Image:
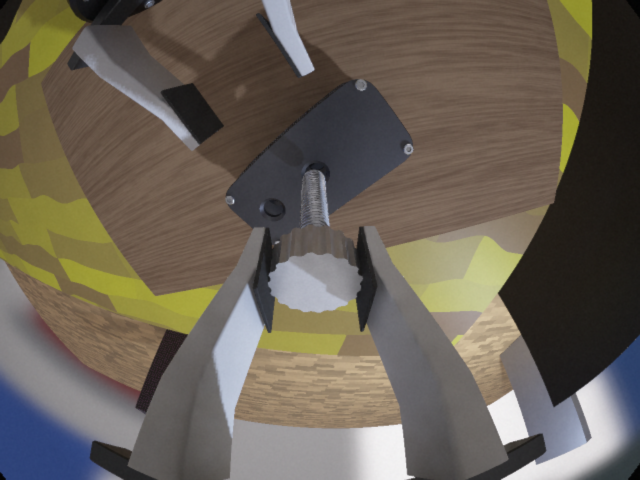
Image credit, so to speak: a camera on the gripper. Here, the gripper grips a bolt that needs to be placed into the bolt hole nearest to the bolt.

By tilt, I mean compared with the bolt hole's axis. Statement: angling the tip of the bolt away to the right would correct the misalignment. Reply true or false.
true
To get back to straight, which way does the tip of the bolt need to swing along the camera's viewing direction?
Away from the camera
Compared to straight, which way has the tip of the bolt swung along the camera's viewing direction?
Toward the camera
